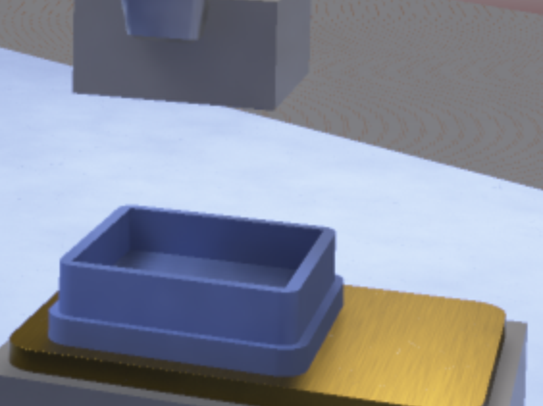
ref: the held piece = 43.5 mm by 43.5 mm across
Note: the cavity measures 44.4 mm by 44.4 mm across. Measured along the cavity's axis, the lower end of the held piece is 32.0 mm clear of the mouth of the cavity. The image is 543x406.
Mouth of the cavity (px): [202, 245]
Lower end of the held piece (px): [194, 83]
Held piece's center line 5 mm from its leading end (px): [195, 60]
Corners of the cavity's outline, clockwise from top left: [71, 261], [130, 207], [324, 229], [285, 288]
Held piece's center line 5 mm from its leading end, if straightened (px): [195, 60]
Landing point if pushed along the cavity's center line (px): [191, 224]
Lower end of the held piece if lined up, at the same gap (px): [205, 97]
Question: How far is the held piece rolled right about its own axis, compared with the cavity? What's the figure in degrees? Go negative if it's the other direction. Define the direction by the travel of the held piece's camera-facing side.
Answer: 1.1
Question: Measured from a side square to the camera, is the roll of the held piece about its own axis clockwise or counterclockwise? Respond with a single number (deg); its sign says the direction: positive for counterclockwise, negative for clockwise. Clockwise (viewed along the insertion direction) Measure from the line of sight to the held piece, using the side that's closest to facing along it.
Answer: -12.6
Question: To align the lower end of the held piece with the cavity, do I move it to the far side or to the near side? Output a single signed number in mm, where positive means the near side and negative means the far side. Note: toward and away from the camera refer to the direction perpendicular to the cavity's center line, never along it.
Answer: 15.2
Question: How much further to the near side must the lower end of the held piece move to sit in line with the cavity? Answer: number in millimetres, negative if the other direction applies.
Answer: 15.2
